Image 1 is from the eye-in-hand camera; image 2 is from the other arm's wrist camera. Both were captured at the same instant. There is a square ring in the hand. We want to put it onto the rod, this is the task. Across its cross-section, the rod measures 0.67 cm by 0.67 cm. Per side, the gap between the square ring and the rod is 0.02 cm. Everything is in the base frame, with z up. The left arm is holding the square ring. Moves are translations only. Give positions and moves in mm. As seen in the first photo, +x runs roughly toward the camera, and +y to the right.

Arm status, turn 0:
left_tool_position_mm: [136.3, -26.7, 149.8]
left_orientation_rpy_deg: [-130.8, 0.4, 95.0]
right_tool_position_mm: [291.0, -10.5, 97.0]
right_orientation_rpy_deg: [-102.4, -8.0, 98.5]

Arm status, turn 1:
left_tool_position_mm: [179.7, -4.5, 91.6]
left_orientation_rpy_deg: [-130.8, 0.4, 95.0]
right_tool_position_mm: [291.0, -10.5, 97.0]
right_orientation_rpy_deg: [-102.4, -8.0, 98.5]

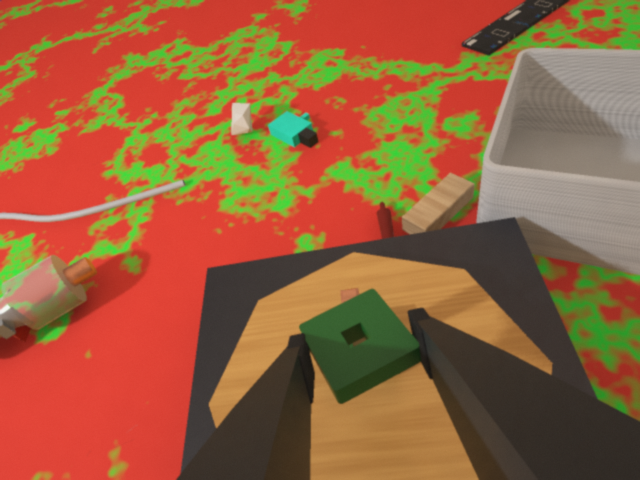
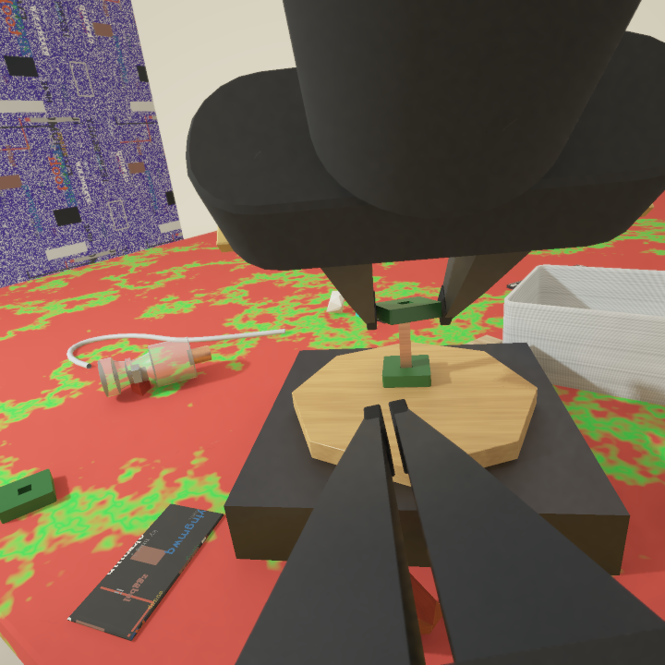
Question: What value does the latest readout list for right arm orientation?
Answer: [-102.4, -8.0, 98.5]
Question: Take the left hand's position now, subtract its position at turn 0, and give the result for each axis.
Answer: [43.4, 22.2, -58.2]
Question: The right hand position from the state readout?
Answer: [291.0, -10.5, 97.0]
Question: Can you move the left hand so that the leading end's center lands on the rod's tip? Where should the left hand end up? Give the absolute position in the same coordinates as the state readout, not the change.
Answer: [154.6, -6.2, 85.4]
